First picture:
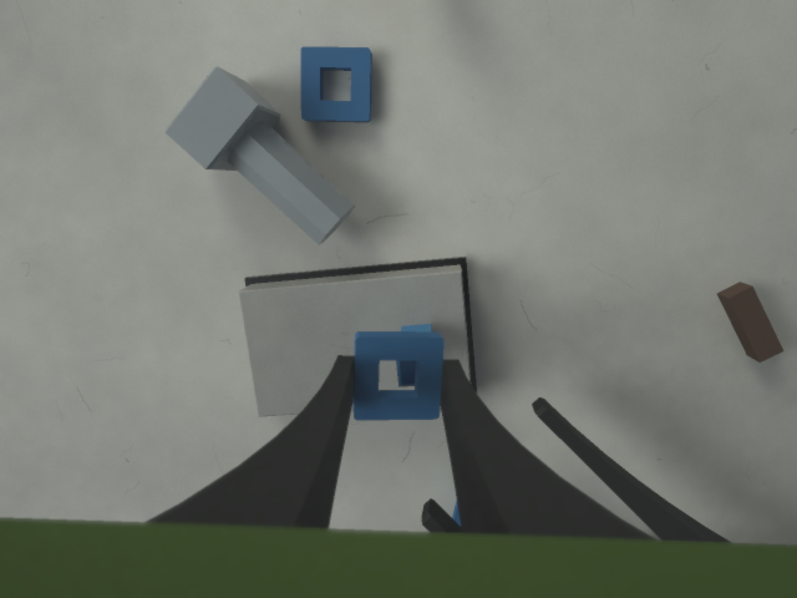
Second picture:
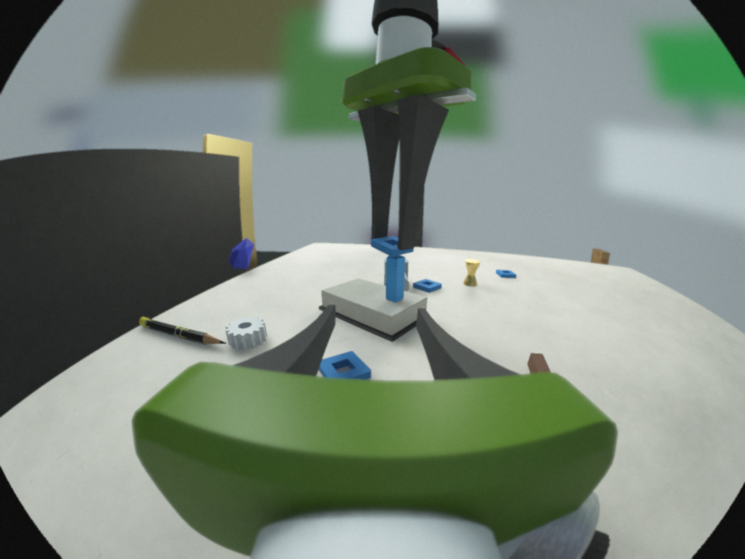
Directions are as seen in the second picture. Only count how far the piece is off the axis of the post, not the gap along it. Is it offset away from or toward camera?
Away
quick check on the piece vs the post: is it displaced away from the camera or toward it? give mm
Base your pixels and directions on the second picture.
away from the camera, 4 mm
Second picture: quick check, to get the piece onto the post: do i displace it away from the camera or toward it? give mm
toward the camera, 4 mm
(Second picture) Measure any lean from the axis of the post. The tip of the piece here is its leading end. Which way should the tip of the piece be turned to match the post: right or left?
Right
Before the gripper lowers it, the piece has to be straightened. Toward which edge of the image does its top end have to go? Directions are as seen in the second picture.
Left
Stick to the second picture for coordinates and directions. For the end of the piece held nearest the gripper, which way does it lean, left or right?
right
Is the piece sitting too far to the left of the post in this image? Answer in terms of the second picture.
Yes
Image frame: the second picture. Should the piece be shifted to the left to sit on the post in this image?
No
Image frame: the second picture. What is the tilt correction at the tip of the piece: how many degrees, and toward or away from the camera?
8.4° toward the camera
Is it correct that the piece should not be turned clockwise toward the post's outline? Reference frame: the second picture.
Yes
